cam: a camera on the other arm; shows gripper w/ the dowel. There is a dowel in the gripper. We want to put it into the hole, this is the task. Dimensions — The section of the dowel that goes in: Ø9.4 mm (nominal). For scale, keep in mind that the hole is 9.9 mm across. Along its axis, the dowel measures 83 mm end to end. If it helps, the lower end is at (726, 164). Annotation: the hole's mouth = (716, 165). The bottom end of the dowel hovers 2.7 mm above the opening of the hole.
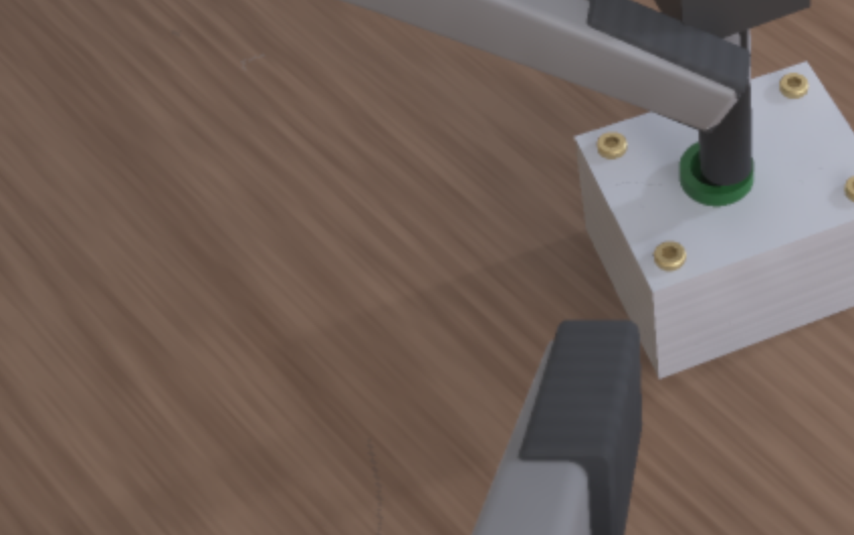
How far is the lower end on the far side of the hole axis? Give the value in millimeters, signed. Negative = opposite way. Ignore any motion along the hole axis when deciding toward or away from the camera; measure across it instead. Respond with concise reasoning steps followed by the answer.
Lower end at (726, 164), hole at (716, 165)
Gap along the axis ≈ 2.7 mm
Pushed straight in, it lands at (726, 174)
Its miss has a component of 8.5 px closer to the camera
Scale that way ≈ 4.2 px/mm
Offset = 8.5 / 4.2 = 2.0 mm
=> -2.0
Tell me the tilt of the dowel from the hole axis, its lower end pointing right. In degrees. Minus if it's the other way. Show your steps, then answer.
Lower end at (726, 164)
30 mm back along its center line: (722, 53)
If it were straight, that would be at (726, 46)
The difference has a component of 4.1 px left
At about 6.09 px/mm, that's 4.1 / 6.09 = 0.7 mm
Its top leans asin(0.7 / 30) = 1° that way, so its lower end points right
=> +1
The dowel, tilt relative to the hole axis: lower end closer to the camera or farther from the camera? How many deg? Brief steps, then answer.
If it were straight, the dowel would be seen about 40° from end-on
It's seen about 37° from end-on
Its top leans 40 - 37 = 3° closer to the camera, so its lower end points farther from the camera
=> 3° farther
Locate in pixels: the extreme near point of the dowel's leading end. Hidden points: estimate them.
(726, 185)
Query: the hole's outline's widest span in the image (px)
54
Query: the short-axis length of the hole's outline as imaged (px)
41
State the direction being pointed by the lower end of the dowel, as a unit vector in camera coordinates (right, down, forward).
[0.01, 0.56, 0.83]
